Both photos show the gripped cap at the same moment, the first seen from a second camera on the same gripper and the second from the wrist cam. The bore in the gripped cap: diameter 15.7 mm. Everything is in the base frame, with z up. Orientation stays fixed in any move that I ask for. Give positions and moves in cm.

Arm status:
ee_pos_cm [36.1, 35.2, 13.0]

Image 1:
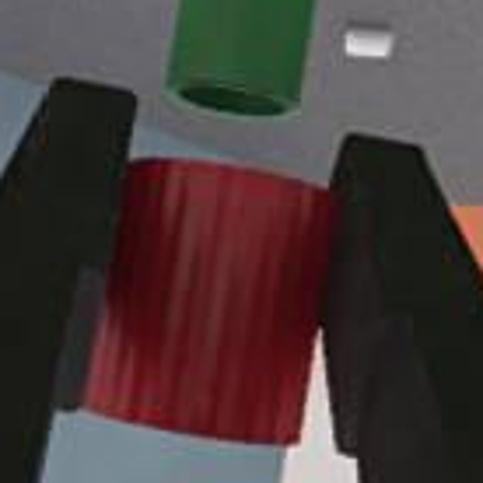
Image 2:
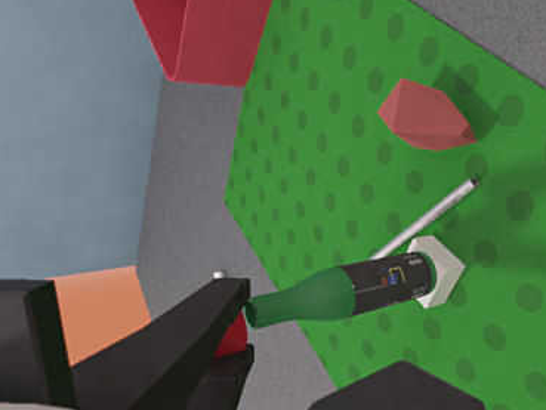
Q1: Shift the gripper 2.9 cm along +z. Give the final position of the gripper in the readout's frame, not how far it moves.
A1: [36.1, 35.2, 15.9]
